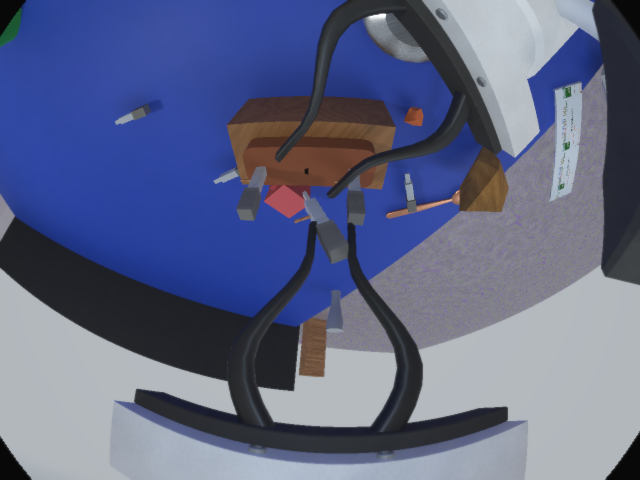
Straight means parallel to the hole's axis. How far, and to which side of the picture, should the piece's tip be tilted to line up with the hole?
22° to the right
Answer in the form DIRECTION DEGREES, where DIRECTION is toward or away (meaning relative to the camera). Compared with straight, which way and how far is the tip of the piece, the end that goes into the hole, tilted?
away 14
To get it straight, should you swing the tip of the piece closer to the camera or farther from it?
closer
